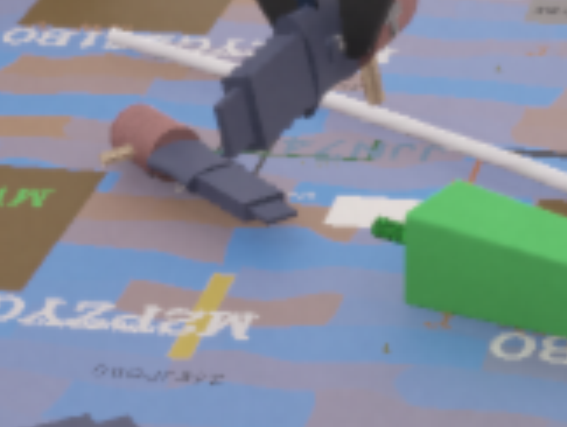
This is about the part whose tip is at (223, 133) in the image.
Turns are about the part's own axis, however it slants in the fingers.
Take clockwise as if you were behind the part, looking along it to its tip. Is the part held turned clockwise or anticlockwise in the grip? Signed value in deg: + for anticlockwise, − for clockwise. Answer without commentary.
-8

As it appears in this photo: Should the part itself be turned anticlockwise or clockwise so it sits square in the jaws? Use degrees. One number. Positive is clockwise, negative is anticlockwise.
8
